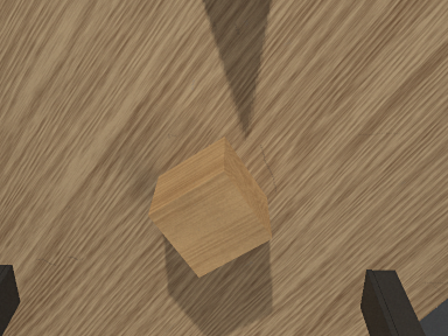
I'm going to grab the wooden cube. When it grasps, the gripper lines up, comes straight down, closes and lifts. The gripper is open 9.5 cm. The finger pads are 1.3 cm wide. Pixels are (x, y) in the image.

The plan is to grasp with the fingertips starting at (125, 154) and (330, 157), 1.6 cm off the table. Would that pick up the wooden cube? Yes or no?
No
